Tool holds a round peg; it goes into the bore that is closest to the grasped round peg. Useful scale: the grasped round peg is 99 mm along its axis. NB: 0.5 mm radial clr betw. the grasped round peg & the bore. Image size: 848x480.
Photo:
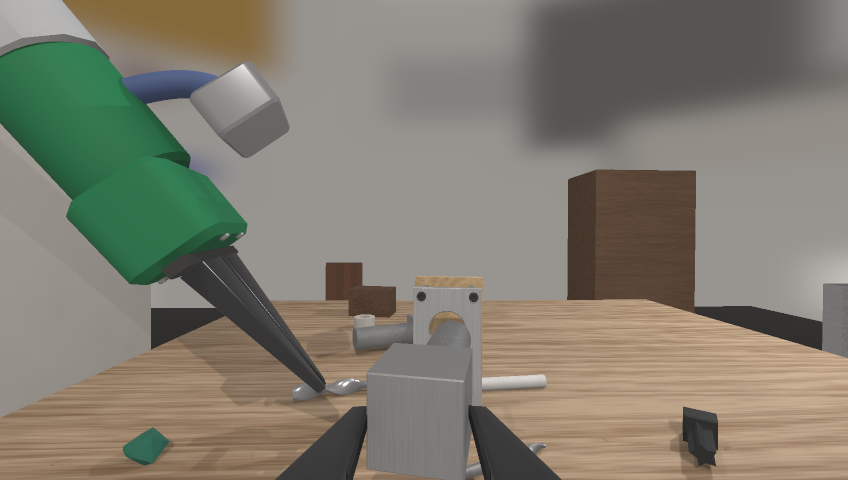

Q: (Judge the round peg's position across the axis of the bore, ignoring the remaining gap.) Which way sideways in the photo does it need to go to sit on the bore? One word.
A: left
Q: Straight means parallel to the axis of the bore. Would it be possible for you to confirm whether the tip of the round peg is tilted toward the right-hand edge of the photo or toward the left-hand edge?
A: It is tilted toward the right-hand edge.
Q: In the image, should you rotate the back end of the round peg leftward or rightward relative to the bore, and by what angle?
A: Rightward, 6.5°
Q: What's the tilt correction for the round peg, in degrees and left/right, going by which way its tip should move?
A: 6.5° left
